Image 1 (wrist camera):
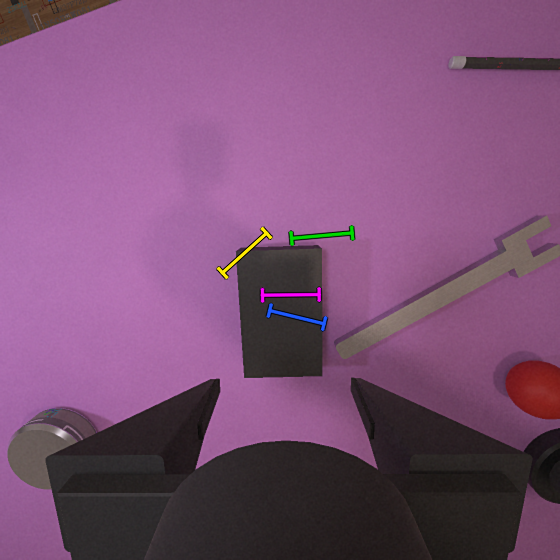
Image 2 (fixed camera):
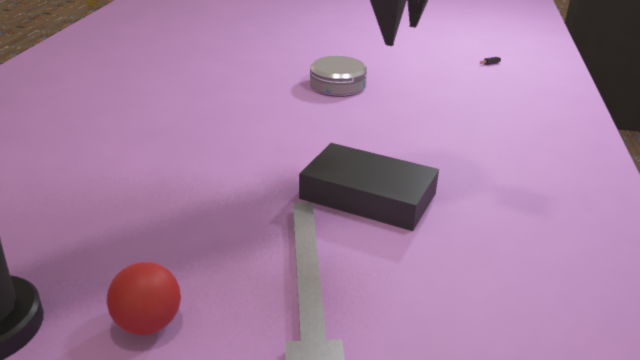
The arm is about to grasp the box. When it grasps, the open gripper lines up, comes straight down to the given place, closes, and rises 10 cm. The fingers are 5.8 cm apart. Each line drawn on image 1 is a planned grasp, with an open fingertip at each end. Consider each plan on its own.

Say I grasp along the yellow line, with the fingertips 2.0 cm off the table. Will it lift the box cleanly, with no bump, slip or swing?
No.

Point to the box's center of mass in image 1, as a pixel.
(281, 311)

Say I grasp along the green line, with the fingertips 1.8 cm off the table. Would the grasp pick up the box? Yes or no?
No
